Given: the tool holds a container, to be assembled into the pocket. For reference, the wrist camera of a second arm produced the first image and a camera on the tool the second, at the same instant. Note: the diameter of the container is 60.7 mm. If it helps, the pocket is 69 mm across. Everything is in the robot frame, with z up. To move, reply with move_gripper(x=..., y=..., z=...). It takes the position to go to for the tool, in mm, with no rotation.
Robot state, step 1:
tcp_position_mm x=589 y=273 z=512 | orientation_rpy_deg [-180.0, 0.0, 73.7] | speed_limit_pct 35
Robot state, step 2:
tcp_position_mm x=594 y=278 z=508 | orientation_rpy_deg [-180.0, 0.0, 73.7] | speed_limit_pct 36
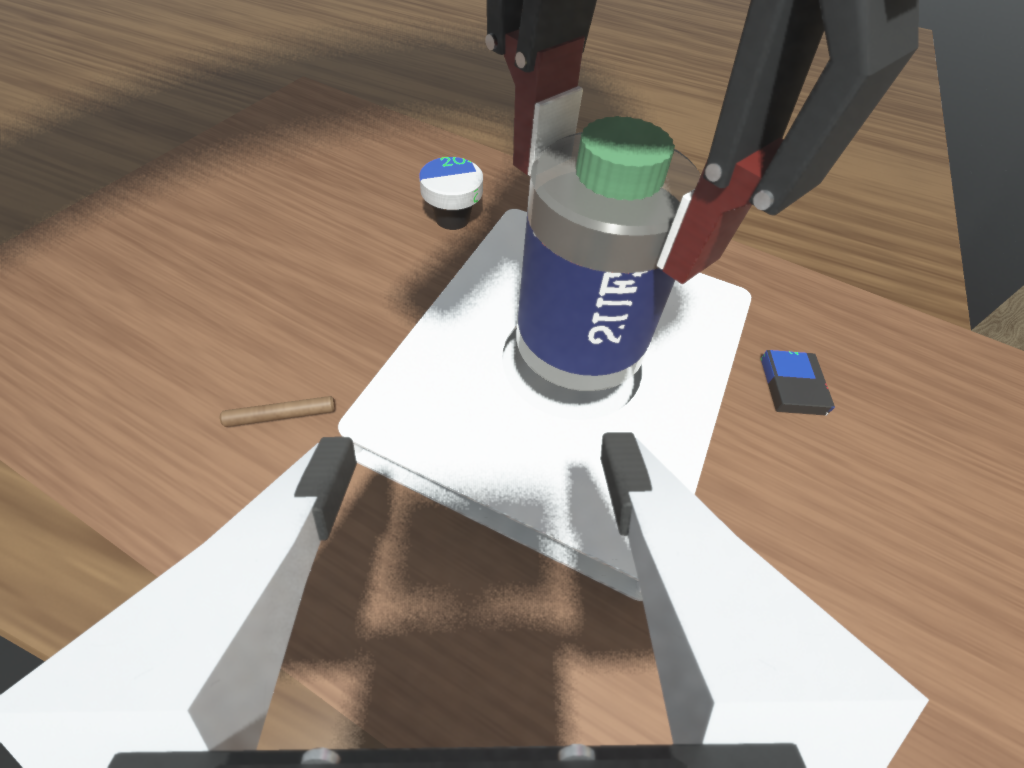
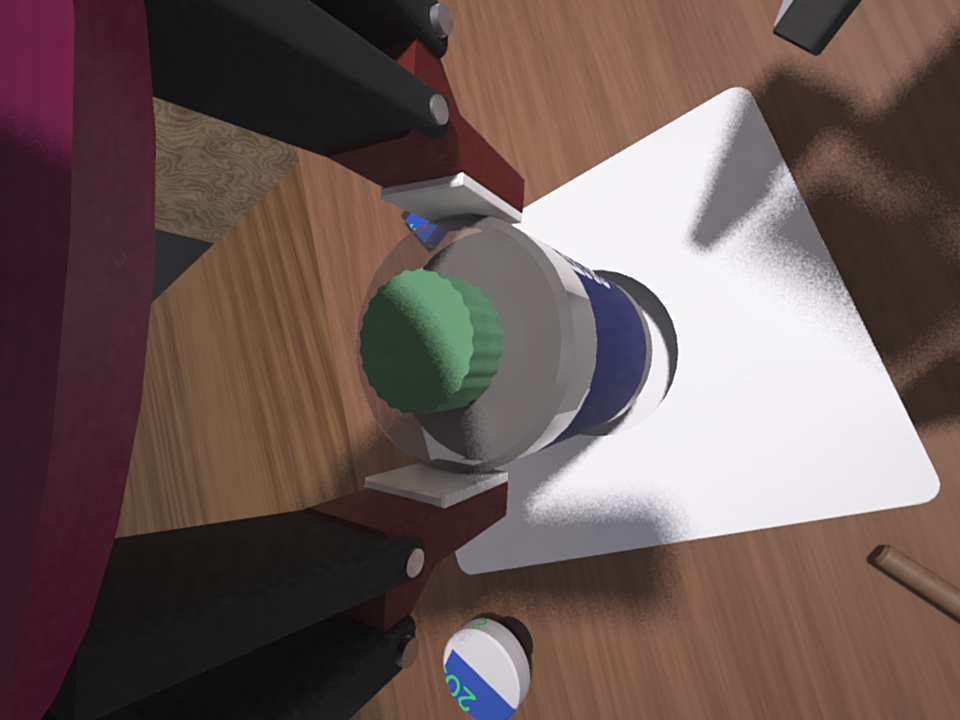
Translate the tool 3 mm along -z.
move_gripper(x=594, y=278, z=505)
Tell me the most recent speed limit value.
36%
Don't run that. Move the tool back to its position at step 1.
move_gripper(x=589, y=273, z=512)
